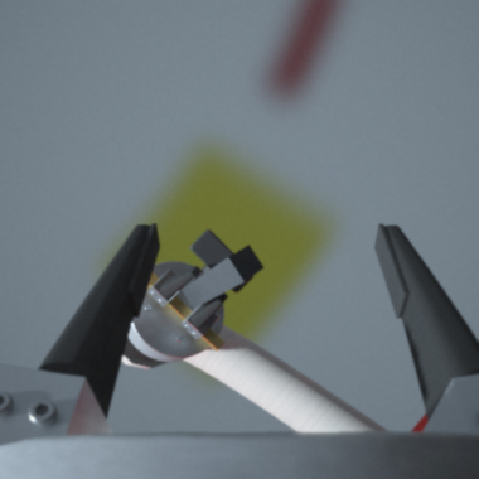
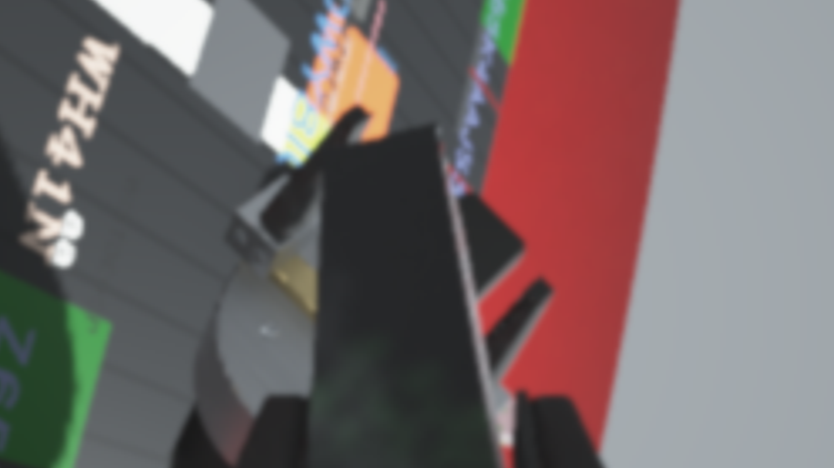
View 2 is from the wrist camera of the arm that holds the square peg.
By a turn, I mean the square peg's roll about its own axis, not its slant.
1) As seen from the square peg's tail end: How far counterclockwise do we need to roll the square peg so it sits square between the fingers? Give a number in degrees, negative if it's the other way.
-13
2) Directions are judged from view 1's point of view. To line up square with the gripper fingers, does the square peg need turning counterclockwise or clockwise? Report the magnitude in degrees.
13° counterclockwise
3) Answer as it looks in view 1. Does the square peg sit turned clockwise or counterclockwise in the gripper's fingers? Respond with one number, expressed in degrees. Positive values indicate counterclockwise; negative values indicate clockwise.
-13
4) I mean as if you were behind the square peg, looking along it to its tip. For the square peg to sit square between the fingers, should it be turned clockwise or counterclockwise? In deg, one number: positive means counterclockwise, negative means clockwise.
-13
